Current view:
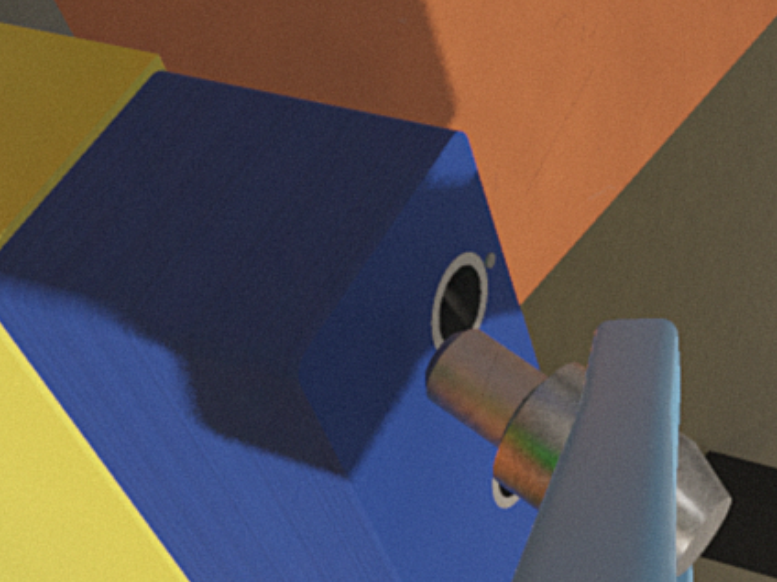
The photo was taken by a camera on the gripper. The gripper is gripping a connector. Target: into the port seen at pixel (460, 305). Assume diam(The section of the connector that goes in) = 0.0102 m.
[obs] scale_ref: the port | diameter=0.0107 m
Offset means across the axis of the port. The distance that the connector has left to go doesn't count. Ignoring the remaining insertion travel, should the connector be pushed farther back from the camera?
Yes.
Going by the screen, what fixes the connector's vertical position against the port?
Bring it higher
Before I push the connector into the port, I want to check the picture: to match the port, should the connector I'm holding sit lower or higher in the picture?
higher
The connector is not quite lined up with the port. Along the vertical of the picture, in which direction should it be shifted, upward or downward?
Upward
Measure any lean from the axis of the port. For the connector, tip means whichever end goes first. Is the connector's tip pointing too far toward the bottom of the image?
No
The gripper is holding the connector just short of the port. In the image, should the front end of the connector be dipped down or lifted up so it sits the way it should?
down
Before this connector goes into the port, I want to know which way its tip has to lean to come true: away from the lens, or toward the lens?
Away from the lens
